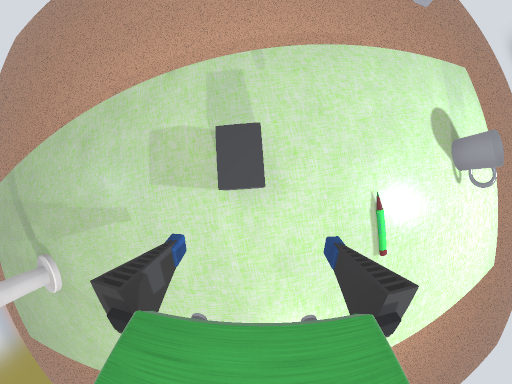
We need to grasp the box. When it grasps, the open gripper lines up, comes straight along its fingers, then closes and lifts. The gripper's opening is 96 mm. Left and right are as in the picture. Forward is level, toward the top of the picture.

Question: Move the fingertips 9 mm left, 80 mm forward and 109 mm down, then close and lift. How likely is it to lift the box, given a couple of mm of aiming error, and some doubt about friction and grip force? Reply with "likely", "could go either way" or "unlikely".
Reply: likely

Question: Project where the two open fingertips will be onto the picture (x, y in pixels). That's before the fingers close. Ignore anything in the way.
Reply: (209, 155) and (287, 156)

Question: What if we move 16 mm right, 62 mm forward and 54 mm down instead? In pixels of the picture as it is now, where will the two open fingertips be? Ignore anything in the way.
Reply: (221, 163) and (322, 165)

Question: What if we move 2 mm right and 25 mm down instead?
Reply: (198, 235) and (317, 237)

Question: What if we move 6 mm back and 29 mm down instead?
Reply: (197, 241) and (312, 242)

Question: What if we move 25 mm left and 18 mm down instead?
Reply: (165, 235) and (285, 240)

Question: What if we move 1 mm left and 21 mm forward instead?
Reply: (183, 213) and (325, 215)

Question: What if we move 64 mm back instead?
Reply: (193, 318) and (316, 320)

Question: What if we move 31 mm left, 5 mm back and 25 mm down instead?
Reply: (162, 239) and (276, 244)
